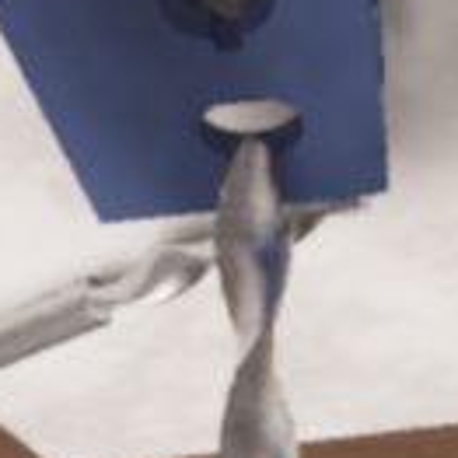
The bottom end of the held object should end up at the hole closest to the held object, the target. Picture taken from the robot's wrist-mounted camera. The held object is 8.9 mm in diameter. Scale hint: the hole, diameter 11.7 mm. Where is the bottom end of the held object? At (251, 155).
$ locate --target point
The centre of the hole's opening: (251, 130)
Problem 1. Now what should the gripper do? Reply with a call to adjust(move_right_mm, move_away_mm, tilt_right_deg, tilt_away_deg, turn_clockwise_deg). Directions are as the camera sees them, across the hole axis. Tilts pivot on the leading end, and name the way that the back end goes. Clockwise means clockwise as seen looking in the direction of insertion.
adjust(0.0, 0.0, 1, -8, 0)
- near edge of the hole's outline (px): (249, 98)
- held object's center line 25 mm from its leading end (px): (257, 384)
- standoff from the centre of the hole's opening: 0.0029 m
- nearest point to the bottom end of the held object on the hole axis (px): (252, 155)
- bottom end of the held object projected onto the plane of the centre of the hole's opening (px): (251, 130)
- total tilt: 8°
